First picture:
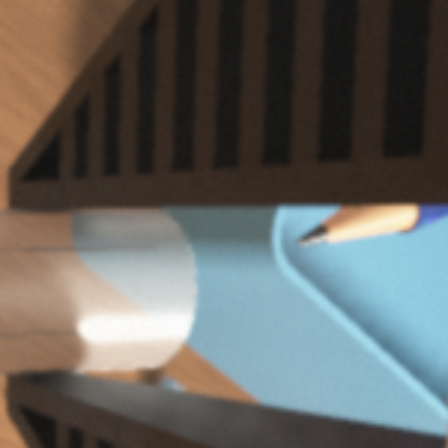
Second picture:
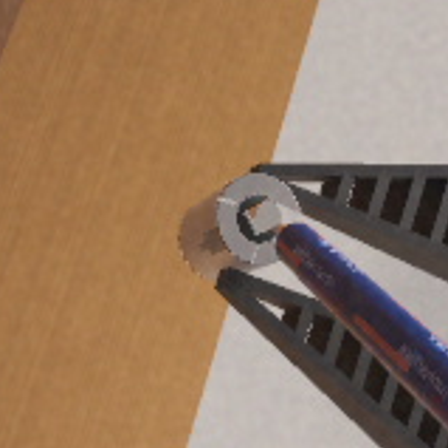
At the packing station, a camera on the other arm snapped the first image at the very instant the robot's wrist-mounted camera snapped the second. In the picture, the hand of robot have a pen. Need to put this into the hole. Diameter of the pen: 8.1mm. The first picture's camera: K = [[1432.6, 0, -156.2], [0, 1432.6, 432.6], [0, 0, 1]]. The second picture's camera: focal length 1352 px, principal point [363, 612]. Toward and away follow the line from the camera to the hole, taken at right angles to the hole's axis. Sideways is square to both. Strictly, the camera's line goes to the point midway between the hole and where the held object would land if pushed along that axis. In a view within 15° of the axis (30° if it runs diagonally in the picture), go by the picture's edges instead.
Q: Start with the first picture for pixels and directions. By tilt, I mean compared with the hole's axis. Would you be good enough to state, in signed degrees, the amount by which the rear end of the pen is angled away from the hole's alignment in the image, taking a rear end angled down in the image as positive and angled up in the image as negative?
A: -19°

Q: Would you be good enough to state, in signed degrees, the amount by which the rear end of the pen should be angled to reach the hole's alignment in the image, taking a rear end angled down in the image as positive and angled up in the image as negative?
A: +19°

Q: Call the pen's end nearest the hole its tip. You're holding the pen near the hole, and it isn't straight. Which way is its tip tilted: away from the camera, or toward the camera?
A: away
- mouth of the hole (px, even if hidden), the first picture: [150, 287]
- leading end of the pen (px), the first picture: [298, 242]
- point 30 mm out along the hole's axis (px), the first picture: [354, 281]
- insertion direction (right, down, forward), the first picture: [-0.92, 0.07, -0.38]
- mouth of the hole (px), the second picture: [259, 219]
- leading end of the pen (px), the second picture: [276, 225]
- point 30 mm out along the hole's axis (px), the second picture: [302, 197]
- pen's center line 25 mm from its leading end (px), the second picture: [312, 259]
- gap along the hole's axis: 22.2 mm
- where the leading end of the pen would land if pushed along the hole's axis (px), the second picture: [246, 239]
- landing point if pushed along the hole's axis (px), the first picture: [144, 245]

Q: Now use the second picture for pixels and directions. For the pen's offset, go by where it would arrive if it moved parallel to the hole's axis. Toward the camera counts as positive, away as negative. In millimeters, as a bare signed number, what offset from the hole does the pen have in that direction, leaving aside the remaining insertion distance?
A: 4.3
